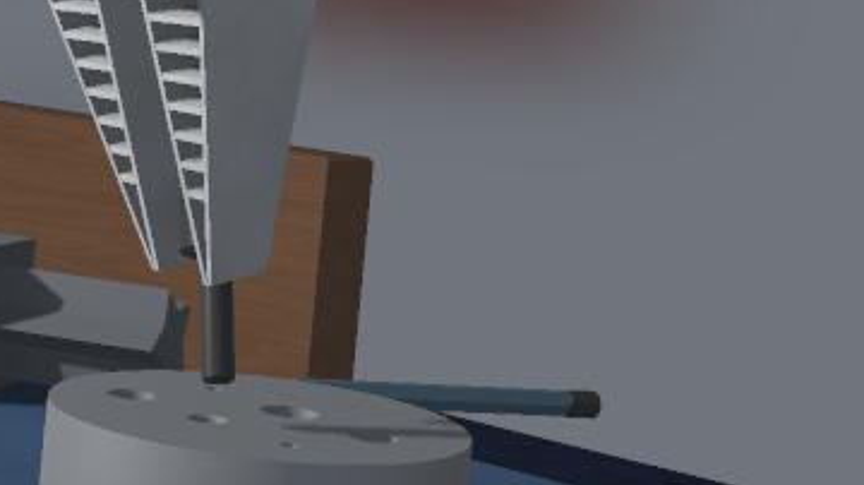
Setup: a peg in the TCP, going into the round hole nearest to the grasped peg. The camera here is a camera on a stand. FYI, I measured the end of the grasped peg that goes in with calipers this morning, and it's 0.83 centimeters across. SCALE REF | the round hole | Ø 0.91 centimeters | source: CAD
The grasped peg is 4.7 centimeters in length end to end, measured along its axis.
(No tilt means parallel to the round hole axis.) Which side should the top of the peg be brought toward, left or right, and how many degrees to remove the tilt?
Right, 7°
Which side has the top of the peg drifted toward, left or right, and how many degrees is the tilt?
Left, 7°
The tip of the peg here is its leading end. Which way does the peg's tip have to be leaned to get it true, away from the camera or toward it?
Away
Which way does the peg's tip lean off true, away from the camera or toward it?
Toward
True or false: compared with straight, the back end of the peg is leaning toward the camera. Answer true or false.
false
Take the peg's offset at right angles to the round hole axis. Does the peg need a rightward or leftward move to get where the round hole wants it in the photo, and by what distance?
Leftward, 2 mm
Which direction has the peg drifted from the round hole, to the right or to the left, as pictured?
It has drifted to the right.
